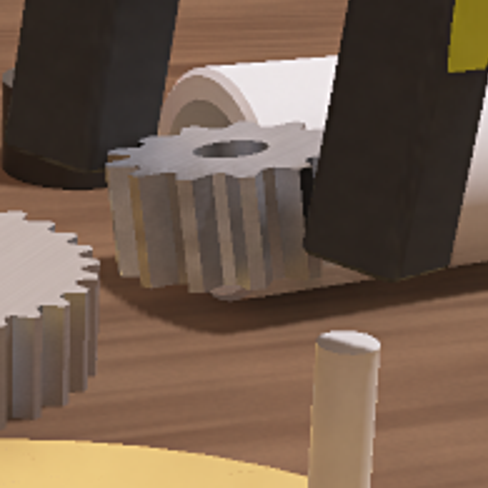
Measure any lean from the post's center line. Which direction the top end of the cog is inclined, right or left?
It is inclined to the left.
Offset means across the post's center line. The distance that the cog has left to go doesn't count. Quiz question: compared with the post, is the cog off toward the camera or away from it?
Away from it
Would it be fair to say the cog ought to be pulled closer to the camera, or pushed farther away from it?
pulled
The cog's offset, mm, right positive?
-9.5 mm
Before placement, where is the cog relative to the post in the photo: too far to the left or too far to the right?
It's too far to the left.
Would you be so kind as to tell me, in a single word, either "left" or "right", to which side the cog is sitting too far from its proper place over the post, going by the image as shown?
left
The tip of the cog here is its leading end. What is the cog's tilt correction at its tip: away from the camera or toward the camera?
The tip needs 3.9° away from the camera.
